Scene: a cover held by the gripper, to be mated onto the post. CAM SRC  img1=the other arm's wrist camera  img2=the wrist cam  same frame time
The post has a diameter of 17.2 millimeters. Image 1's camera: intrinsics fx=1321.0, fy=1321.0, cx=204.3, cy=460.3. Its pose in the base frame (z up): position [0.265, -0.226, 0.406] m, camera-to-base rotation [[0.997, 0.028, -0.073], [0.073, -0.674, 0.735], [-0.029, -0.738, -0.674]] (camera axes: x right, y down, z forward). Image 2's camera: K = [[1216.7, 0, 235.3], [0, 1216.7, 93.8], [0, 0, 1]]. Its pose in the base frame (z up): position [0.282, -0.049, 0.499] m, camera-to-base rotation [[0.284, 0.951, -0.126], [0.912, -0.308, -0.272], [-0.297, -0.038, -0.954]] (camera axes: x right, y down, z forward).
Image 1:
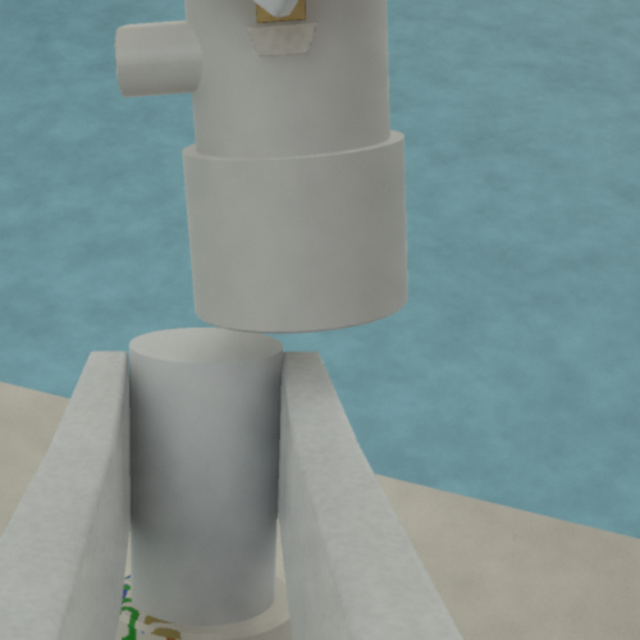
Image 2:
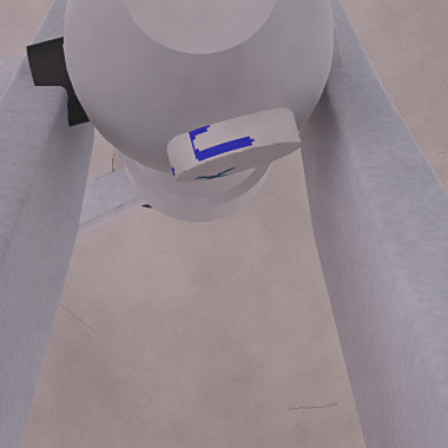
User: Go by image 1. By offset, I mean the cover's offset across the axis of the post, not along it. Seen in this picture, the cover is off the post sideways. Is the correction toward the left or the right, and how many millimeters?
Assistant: Toward the left, 10.3 mm
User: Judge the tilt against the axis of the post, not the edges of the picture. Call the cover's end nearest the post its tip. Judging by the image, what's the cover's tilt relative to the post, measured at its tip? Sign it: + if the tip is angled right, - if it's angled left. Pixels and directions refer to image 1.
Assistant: 5°
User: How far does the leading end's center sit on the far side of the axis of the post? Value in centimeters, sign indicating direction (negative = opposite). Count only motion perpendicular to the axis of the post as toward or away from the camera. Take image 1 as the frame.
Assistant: -0.21
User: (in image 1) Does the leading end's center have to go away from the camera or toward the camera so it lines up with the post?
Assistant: Away
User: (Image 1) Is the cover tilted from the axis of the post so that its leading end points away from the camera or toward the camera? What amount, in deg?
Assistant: Away, 3°
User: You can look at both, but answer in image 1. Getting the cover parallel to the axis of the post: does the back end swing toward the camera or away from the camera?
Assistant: Away
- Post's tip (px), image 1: [206, 344]
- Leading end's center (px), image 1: [300, 305]
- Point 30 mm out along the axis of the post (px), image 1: [210, 65]
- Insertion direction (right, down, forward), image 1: [-0.01, 0.95, 0.32]
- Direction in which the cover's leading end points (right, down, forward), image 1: [0.08, 0.93, 0.35]
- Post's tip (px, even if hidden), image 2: [187, 85]
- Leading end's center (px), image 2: [197, 147]
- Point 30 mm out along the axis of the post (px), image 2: [201, 50]
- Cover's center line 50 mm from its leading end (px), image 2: [198, 70]
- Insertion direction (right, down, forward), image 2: [-0.10, 0.15, 0.98]
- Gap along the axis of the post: 0.51 cm
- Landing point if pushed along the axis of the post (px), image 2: [195, 151]
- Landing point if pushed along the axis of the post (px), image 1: [299, 351]
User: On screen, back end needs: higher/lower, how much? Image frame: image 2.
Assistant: Lower, 4°
